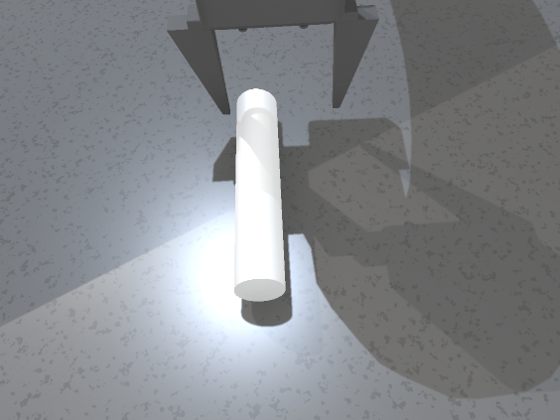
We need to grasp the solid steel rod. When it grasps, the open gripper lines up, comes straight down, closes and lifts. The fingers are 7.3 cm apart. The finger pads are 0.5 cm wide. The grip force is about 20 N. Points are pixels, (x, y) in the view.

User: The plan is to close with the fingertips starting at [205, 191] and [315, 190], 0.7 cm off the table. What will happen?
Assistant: It's held firmly, and lifts cleanly.
